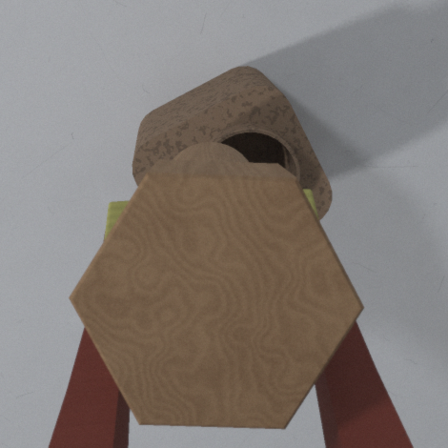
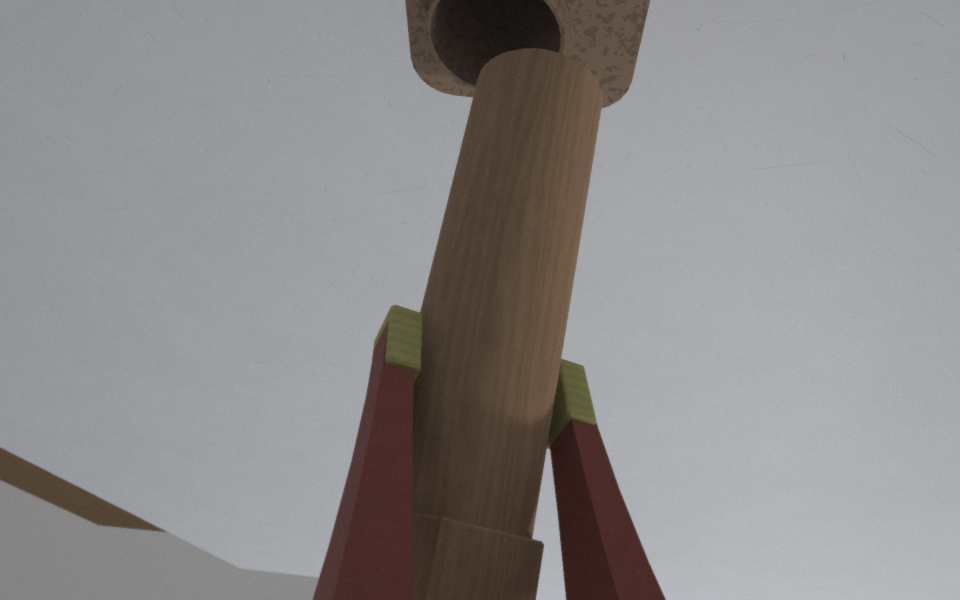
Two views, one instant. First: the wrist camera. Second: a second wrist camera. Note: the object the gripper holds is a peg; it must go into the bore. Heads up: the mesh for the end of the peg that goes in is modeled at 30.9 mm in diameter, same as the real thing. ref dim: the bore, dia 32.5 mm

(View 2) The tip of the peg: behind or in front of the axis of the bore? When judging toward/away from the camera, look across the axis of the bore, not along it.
Behind
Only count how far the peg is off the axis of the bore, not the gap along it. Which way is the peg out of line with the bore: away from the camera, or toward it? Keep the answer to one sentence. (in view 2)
It is out of line away from the camera.
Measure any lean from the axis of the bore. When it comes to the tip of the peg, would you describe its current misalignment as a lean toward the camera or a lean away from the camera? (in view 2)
Toward
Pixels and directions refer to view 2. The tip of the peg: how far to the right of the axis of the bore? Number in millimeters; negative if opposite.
13
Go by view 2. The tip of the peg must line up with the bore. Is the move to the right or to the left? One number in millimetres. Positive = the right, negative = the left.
-13
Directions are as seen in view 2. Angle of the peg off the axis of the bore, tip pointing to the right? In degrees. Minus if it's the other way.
1
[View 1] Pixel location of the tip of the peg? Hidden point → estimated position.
(209, 189)
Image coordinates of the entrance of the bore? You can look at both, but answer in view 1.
(249, 178)
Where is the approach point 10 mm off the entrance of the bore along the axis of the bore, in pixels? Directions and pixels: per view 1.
(253, 187)
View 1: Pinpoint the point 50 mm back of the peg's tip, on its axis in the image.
(211, 213)
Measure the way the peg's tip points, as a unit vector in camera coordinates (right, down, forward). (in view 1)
[-0.01, -0.07, 1.00]
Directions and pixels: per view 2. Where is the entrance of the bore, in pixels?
(495, 38)
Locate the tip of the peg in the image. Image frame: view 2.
(540, 87)
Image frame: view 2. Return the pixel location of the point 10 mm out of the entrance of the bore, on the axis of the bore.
(488, 64)
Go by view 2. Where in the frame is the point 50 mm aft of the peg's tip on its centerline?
(503, 269)
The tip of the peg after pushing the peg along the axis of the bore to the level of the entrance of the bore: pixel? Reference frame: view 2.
(544, 64)
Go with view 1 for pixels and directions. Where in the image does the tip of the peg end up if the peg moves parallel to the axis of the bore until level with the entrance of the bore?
(208, 181)
